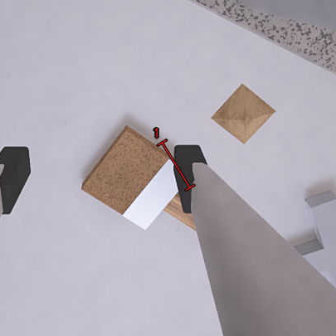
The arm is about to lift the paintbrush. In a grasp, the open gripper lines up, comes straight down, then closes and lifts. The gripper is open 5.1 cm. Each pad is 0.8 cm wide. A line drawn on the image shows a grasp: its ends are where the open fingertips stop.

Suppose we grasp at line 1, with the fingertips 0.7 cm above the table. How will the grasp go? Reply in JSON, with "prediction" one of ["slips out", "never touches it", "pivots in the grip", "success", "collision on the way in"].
{"prediction": "slips out"}
